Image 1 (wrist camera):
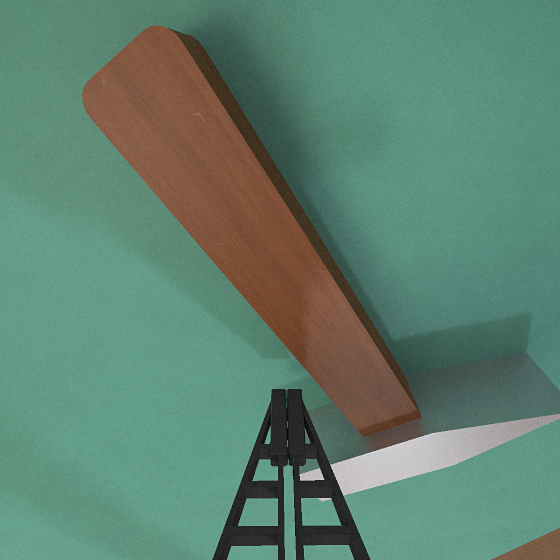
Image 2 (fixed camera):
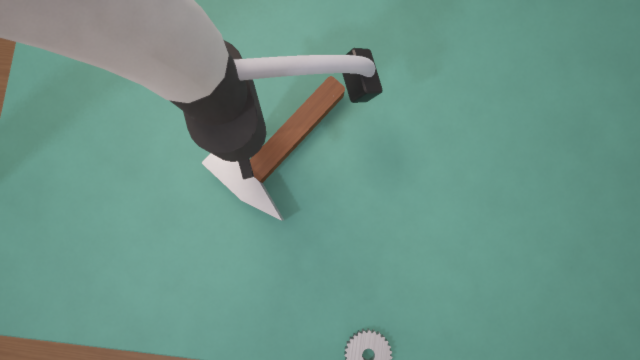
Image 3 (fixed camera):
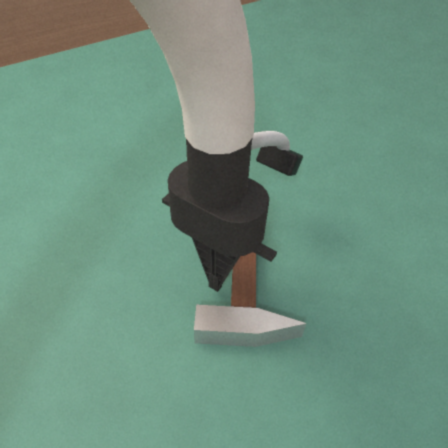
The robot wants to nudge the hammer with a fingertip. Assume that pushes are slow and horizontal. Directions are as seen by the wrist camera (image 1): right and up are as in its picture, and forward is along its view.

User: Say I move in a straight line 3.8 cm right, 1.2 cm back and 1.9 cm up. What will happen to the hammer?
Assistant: It slides, and turns clockwise by about 35° (seen from above).
